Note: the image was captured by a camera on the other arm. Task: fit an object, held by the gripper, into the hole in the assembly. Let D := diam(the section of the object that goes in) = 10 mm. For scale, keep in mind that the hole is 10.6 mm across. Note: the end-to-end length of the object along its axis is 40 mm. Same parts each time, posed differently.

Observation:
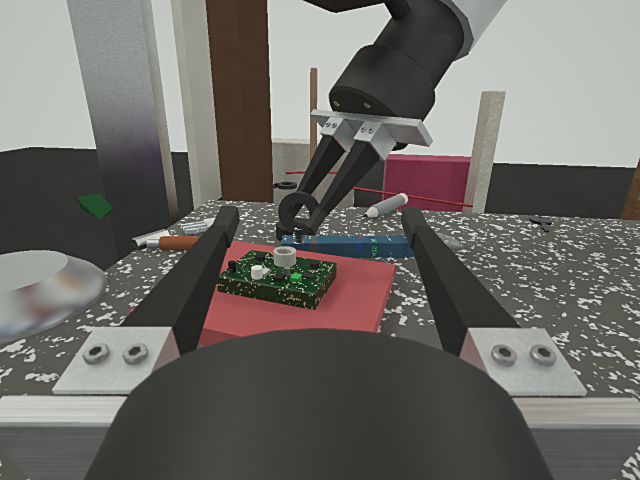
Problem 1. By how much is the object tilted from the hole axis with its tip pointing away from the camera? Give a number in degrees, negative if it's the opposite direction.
0
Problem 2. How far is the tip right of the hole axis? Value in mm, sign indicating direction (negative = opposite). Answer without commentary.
10.8
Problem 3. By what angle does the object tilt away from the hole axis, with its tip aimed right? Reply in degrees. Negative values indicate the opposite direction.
-2

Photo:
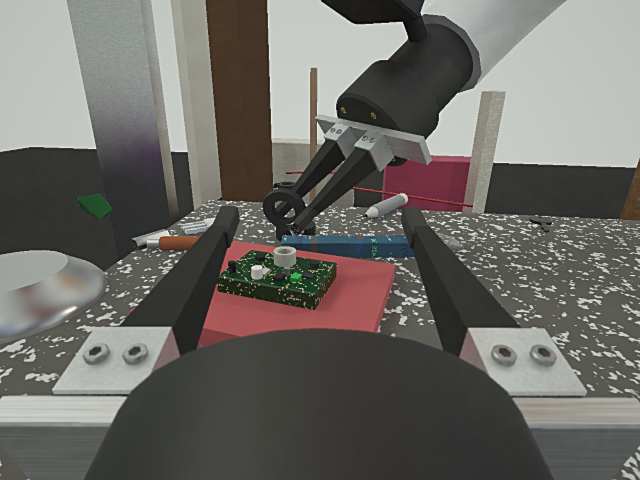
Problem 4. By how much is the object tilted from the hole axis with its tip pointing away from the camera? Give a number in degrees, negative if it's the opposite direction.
7
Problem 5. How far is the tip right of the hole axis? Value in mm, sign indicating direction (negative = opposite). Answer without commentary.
10.9
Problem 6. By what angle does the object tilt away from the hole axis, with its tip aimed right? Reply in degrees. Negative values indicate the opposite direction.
27

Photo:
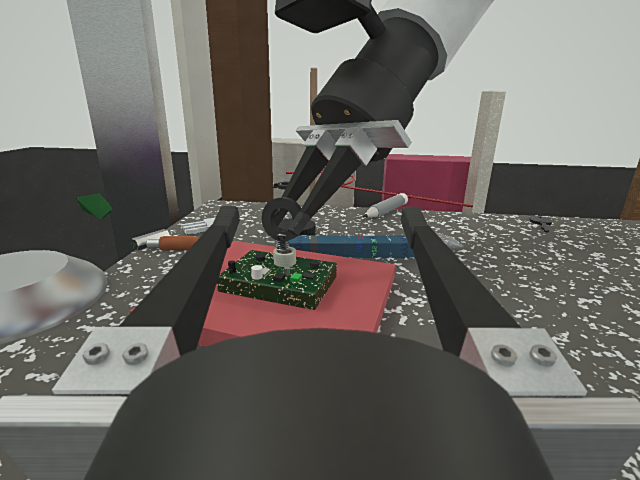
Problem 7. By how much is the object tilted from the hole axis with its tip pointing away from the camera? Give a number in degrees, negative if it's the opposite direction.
-8
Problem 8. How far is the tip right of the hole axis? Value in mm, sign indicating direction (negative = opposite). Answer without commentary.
-1.6
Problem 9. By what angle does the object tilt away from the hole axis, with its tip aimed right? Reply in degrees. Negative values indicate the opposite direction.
-2

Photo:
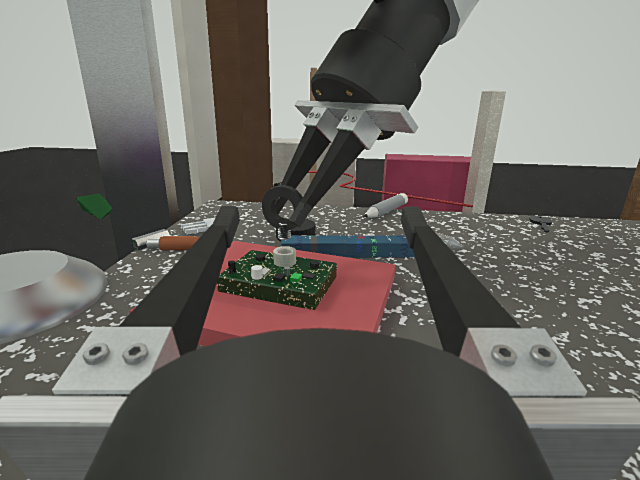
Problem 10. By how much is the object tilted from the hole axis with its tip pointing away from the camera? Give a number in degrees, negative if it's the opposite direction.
0
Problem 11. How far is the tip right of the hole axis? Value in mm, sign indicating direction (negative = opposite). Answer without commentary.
0.0
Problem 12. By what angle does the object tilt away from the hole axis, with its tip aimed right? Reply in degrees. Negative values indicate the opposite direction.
0
